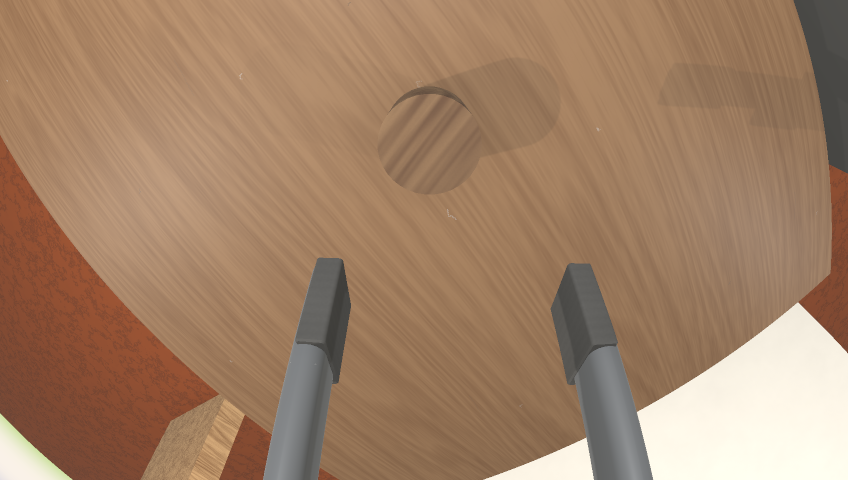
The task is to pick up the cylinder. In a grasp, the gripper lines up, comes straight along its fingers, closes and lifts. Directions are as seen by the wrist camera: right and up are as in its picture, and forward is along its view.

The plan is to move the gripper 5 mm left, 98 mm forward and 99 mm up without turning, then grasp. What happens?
It's held firmly, and lifts cleanly.

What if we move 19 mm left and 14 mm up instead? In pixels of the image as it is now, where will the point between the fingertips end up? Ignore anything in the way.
(393, 239)

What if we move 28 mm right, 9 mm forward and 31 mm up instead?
(535, 190)
